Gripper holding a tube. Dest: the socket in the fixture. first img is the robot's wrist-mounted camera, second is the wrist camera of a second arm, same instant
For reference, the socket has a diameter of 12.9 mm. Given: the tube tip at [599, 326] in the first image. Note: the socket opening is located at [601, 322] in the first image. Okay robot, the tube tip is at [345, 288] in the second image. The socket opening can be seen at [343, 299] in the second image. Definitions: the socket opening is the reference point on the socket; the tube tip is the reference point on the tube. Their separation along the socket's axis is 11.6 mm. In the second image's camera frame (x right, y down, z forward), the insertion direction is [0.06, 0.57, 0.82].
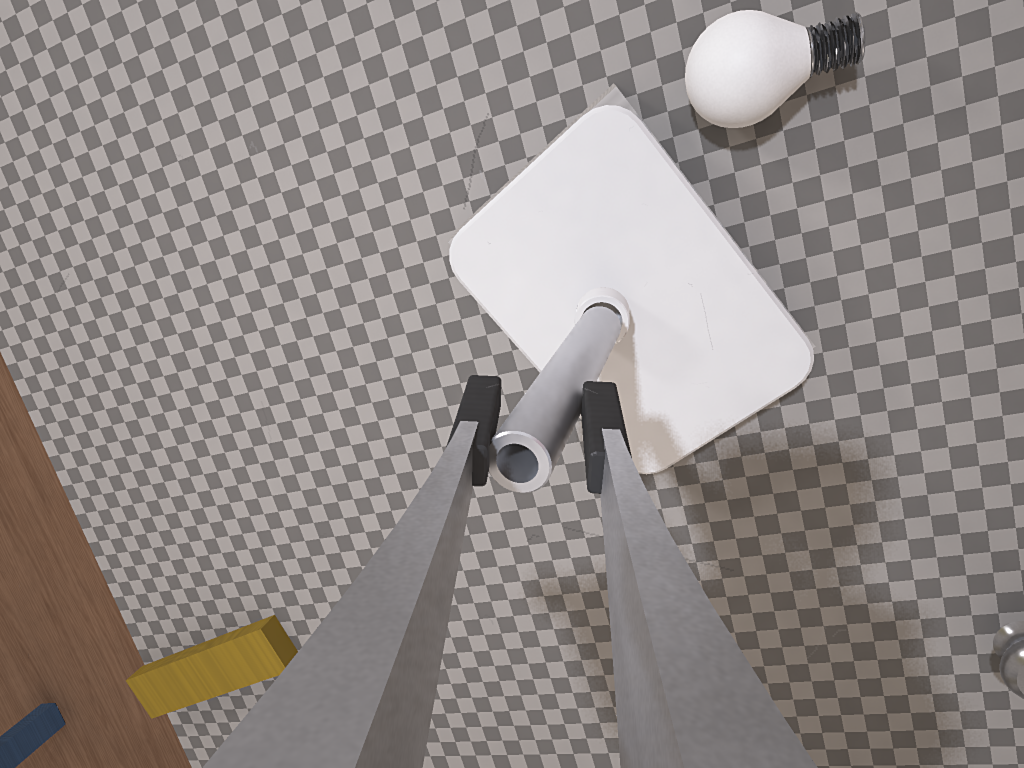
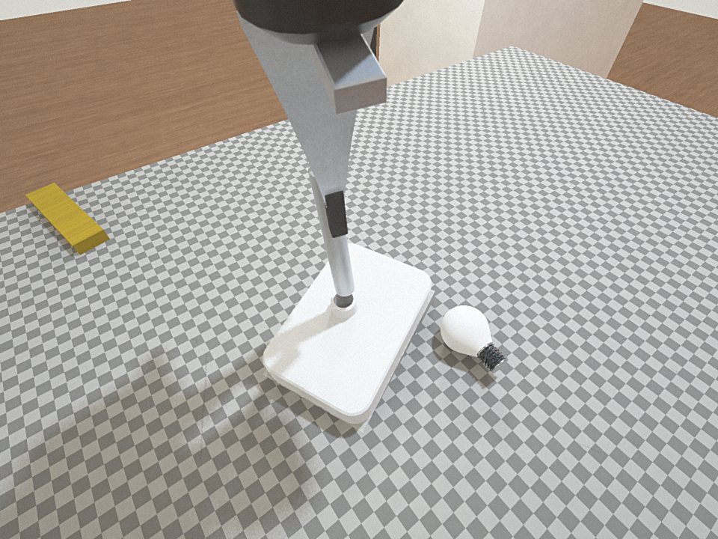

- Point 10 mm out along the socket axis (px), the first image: [600, 332]
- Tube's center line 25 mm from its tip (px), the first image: [583, 353]
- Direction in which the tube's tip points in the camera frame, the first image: [0.29, -0.36, 0.89]
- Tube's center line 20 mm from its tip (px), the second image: [340, 266]
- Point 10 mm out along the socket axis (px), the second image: [342, 291]
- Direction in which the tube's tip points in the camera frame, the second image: [0.09, 0.66, 0.74]
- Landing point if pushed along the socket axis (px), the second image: [346, 297]
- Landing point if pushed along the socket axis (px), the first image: [601, 315]
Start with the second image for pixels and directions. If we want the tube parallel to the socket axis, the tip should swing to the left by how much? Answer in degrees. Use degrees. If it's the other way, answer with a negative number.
1
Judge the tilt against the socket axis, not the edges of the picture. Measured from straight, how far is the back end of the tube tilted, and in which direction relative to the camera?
7°, away from the camera
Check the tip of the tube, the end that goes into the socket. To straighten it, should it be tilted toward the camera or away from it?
Away from it
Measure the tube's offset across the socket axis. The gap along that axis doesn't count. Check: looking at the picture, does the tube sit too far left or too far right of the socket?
Too far right
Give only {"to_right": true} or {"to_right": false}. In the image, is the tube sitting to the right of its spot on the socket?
{"to_right": true}
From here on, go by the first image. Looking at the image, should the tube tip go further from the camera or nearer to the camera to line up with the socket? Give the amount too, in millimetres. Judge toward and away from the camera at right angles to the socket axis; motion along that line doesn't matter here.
Further, 2 mm
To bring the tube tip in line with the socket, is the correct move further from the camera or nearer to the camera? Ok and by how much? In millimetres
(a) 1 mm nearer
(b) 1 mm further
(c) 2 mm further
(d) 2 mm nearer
c
